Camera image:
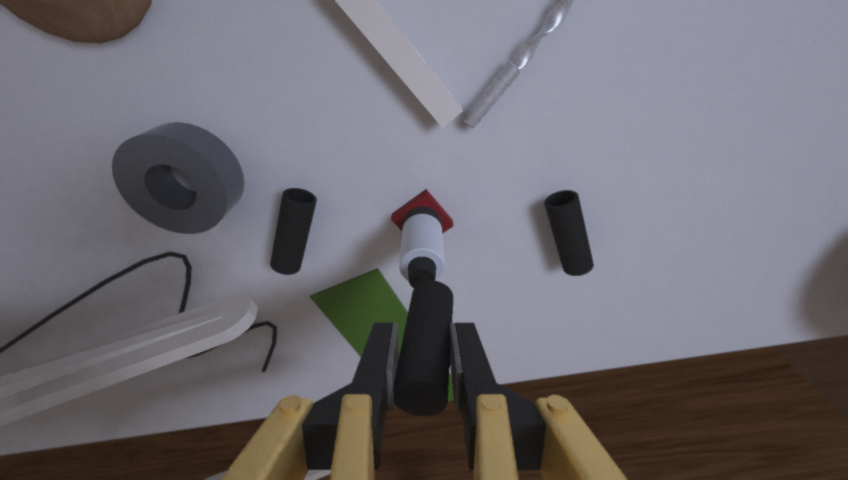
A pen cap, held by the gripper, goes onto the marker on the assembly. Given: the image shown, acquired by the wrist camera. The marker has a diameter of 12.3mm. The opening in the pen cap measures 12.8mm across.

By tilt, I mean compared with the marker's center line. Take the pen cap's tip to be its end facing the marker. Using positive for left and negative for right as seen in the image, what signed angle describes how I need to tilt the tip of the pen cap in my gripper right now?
6°
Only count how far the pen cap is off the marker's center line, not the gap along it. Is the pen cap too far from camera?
Yes
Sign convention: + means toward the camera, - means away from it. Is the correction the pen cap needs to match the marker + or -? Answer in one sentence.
The correction is +.
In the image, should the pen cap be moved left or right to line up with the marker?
Left
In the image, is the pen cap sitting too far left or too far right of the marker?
Right
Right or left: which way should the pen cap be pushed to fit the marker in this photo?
It should be pushed to the left.
